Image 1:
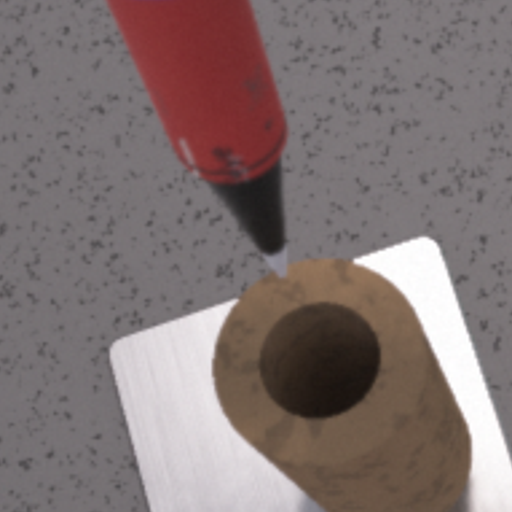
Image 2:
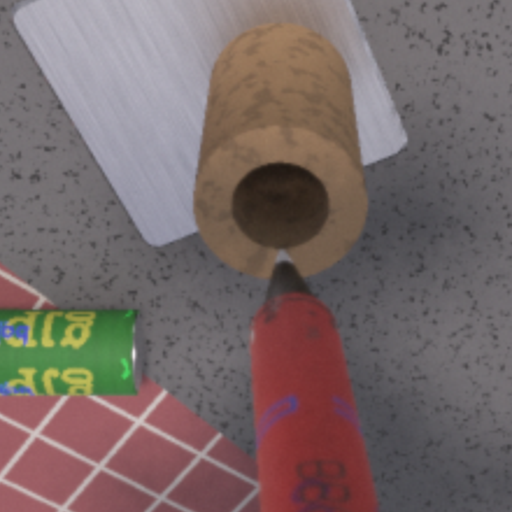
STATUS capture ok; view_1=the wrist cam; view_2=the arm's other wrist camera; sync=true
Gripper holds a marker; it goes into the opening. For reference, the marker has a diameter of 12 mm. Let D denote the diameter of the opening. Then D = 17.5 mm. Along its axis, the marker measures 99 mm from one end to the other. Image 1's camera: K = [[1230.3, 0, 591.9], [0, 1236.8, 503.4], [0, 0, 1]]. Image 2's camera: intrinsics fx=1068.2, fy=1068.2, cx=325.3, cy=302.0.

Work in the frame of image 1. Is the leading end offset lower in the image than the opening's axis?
no

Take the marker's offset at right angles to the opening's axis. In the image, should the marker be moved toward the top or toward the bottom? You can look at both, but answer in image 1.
Bottom

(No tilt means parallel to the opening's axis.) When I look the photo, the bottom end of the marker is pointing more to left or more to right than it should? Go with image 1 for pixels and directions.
left

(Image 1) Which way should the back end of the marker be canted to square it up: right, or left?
It should be canted left.

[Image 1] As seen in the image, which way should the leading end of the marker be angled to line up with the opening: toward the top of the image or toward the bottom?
top

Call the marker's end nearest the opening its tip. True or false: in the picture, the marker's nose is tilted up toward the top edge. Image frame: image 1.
False
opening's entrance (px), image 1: (319, 359)
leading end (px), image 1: (282, 272)
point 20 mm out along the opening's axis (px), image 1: (280, 307)
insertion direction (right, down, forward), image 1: [0.03, 0.22, 0.98]
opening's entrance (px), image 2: (280, 206)
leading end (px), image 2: (282, 253)
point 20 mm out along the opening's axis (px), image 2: (280, 266)
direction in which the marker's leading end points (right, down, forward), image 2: [-0.09, -0.43, 0.90]
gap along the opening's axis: 22.2 mm
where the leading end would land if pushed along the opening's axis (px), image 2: (282, 187)
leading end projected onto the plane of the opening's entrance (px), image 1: (325, 335)

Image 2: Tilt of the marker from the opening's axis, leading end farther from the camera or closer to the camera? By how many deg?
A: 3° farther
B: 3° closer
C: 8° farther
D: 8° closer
C

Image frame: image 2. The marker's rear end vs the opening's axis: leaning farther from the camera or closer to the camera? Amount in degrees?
closer, 8°
